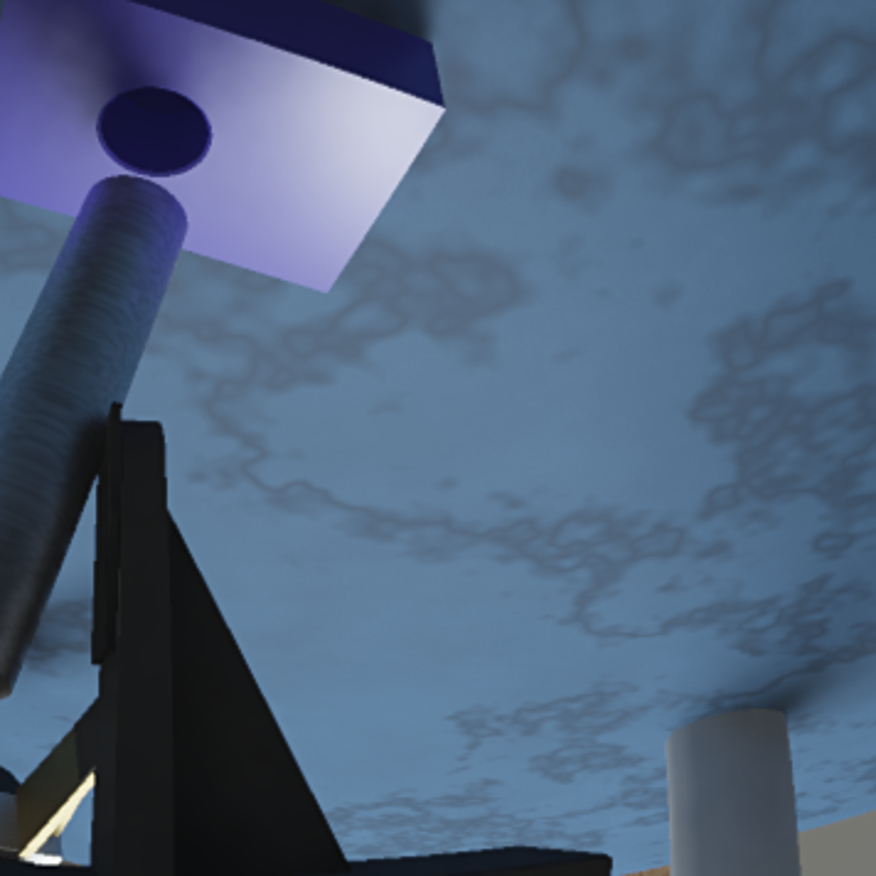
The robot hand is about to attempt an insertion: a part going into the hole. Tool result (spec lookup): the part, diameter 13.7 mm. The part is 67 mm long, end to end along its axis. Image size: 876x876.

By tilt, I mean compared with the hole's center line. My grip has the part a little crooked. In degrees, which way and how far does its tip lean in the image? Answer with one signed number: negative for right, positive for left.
-9°
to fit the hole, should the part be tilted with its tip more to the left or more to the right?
left
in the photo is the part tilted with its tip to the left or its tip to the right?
right
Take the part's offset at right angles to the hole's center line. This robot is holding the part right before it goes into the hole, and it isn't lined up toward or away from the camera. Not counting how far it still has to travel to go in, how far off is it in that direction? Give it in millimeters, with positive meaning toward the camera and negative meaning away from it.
-4.9 mm
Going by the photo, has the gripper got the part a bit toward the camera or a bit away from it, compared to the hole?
A bit away from the camera, 4.9 mm.
